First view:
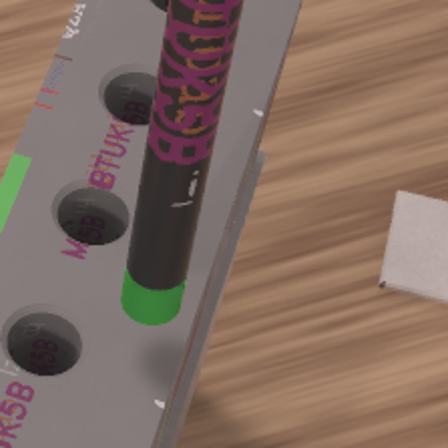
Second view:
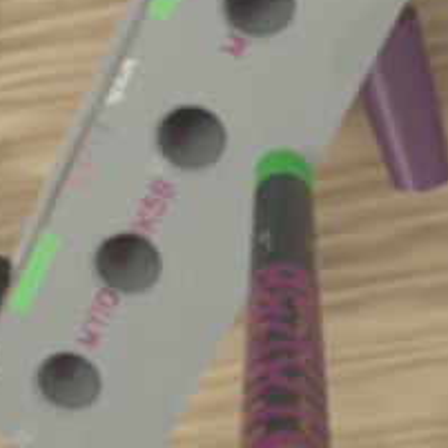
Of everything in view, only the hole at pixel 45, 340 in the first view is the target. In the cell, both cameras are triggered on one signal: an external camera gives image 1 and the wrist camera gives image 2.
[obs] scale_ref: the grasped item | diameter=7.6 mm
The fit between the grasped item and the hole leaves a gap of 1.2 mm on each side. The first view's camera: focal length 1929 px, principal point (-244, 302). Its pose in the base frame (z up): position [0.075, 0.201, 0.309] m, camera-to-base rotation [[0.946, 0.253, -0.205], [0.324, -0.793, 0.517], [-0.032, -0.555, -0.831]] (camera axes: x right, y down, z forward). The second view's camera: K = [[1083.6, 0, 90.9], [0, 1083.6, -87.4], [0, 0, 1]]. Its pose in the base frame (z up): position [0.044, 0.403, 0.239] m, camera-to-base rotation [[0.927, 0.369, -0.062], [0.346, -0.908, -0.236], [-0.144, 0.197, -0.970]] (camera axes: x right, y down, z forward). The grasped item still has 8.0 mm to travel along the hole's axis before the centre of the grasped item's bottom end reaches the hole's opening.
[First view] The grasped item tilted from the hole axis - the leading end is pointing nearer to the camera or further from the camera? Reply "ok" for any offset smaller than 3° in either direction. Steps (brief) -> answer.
If it were straight, the grasped item would be seen about 35° from end-on
It's seen about 36° from end-on
Its rear end leans 36 - 35 = 1° further from the camera, so its leading end points nearer to the camera
Final answer: ok
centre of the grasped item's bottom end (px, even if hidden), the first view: (149, 305)
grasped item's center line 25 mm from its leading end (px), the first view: (172, 183)
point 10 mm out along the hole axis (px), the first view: (52, 298)
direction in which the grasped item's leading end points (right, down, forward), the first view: [0.06, 0.58, 0.81]
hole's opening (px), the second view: (191, 140)
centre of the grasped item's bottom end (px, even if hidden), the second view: (282, 172)
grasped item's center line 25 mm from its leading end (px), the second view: (283, 260)
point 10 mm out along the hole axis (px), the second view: (187, 170)
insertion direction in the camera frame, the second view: [0.14, -0.20, 0.97]
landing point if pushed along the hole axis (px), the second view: (281, 148)
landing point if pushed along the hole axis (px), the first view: (141, 339)
